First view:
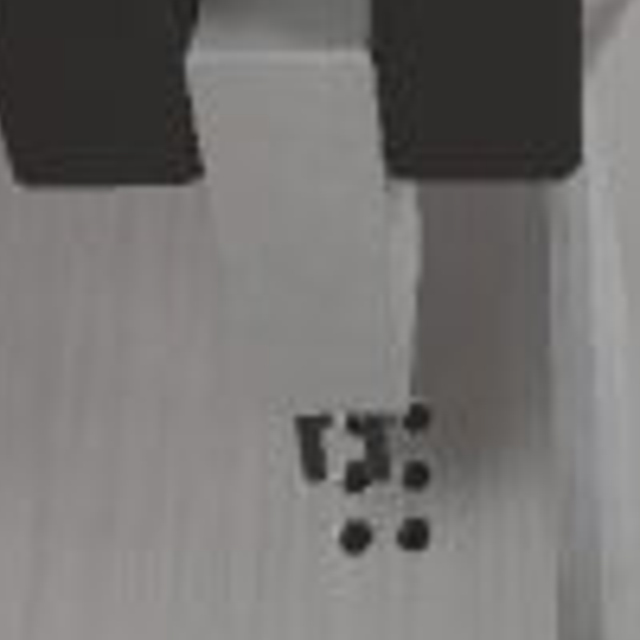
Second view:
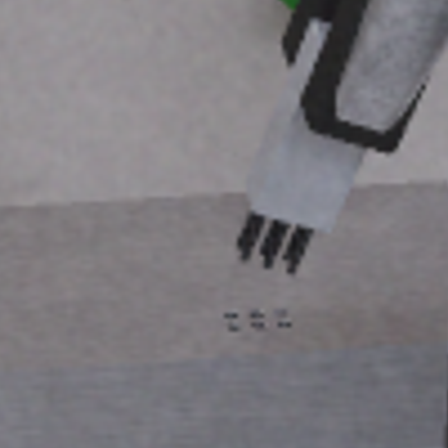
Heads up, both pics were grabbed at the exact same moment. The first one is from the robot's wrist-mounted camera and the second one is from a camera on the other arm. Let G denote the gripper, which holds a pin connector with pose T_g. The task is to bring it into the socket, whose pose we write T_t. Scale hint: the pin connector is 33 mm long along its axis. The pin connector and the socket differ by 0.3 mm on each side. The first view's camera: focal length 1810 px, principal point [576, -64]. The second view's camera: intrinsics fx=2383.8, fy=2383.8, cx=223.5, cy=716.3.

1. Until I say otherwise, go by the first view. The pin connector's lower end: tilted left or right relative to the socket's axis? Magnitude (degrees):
Left, 4°

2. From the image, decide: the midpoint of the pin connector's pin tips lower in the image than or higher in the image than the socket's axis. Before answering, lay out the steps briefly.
Lower end at [352, 419], socket at [385, 475]
Gap along the axis ≈ 8.8 mm
Pushed straight in, it lands at [379, 459]
Its miss has a component of 15.8 px up in the image
Scale that way ≈ 16.7 px/mm
Offset = 15.8 / 16.7 = 0.9 mm
Answer: Higher

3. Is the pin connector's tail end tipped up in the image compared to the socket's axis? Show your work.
Lower end at [352, 419]
30 mm back along its center line: [299, 25]
If it were straight, that would be at [221, 223]
The difference has a component of 216.0 px up in the image
At about 20.76 px/mm, that's 216.0 / 20.76 = 10.4 mm
Its tail end leans asin(10.4 / 30) = 20° that way, so its lower end points down in the image
Answer: Yes

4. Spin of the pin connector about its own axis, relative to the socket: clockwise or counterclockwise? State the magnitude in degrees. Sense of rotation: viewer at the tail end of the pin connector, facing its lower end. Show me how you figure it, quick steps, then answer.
Across its lower end, its midline runs from [313, 419] to [392, 418]
Matched to the socket, that would run from [313, 419] to [392, 418]
So it's rolled about 0°
Answer: 0°
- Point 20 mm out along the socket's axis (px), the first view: [319, 377]
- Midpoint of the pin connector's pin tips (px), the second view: [265, 260]
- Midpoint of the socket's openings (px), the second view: [258, 319]
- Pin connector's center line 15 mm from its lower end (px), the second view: [305, 166]
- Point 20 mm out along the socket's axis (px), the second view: [259, 186]
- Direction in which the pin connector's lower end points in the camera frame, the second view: [-0.35, 0.73, 0.58]
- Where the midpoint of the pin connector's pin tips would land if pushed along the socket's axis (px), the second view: [264, 317]

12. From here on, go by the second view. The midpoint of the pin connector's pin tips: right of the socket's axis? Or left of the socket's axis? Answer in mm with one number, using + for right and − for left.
0.9
